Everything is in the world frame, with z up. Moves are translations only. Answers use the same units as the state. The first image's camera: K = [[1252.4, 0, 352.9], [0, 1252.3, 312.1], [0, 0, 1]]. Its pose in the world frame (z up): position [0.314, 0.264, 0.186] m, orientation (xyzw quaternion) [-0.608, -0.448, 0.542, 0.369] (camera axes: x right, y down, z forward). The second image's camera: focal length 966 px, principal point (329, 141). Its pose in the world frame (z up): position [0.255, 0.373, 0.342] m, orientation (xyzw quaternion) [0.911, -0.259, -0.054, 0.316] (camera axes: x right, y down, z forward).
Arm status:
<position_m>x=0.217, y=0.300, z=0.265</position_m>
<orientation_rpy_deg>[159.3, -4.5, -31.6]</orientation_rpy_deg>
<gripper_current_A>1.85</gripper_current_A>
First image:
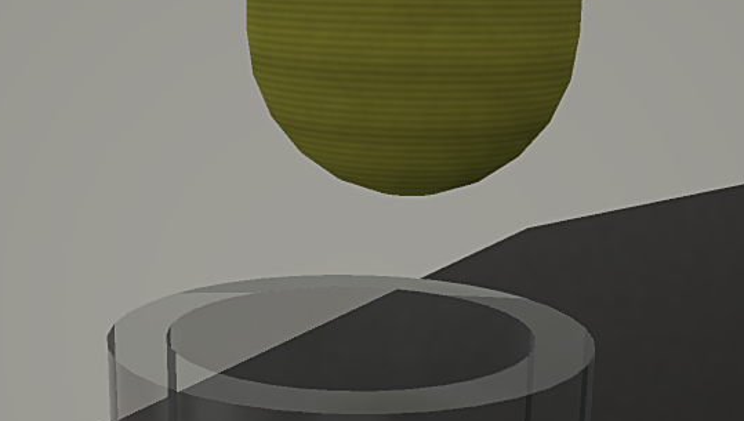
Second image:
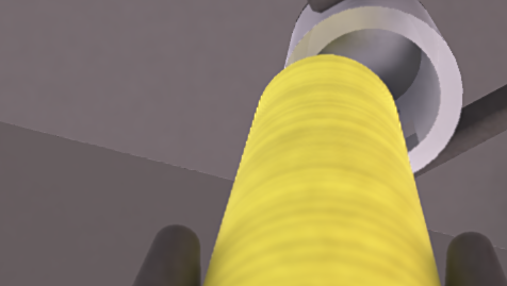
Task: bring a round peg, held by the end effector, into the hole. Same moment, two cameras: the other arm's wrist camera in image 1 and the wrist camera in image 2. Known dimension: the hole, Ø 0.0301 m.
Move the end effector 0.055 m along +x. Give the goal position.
x=0.272, y=0.300, z=0.265
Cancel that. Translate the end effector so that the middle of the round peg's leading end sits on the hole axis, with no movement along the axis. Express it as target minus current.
x=0.008, y=-0.005, z=0.001
